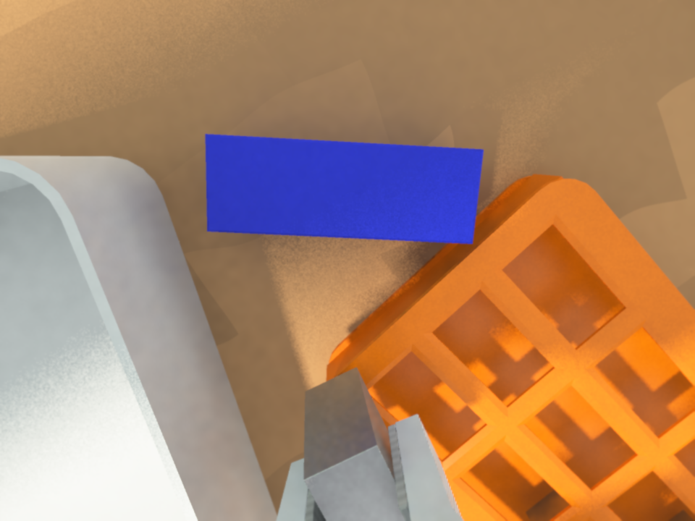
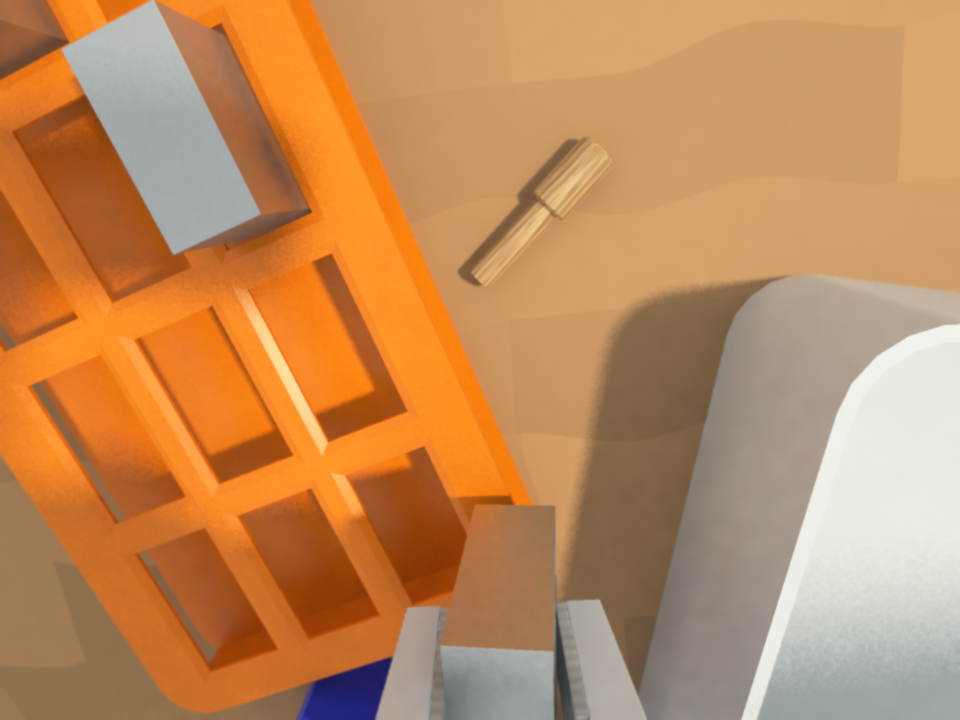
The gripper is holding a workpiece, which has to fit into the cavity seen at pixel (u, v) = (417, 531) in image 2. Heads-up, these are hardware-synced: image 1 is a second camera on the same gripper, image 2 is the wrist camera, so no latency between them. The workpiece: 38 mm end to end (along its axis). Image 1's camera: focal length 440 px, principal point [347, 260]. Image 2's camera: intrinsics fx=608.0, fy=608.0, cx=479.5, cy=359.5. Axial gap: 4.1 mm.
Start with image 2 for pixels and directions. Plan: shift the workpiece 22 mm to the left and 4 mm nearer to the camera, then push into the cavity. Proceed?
No. Tilt the workpiece's back end 4 degrees to the right and 2 degrees nearer to the camera, pivoting on its leading end. Turn it 20 degrees anticlockwise, as seen from its back end. Then make that move, and push it straight in.
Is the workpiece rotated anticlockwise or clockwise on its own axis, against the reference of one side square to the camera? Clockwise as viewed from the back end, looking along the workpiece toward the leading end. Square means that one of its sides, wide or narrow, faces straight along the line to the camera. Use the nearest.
anticlockwise
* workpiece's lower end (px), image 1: [354, 425]
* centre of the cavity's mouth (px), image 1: [428, 410]
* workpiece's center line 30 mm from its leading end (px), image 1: [368, 498]
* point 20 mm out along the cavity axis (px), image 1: [444, 454]
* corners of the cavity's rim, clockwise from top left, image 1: [365, 393], [411, 352], [488, 426], [443, 464]
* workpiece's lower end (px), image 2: [517, 572]
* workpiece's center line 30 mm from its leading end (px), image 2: [505, 691]
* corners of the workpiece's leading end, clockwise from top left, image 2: [475, 503], [555, 505], [557, 637], [483, 633]
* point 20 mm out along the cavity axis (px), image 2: [401, 592]
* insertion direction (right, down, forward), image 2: [0.05, -0.28, 0.96]
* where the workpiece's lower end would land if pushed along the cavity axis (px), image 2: [517, 560]
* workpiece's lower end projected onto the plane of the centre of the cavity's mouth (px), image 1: [353, 417]
